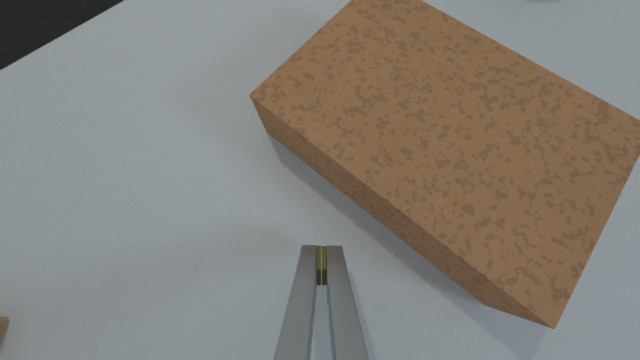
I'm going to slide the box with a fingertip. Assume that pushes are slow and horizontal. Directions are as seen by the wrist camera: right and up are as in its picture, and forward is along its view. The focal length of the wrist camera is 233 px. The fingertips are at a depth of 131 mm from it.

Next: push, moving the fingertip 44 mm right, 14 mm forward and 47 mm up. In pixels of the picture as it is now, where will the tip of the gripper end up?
(392, 171)

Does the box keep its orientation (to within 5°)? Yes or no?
Yes

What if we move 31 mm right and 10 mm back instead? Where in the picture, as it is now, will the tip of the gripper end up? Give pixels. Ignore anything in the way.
(381, 259)

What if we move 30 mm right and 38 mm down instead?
(374, 321)
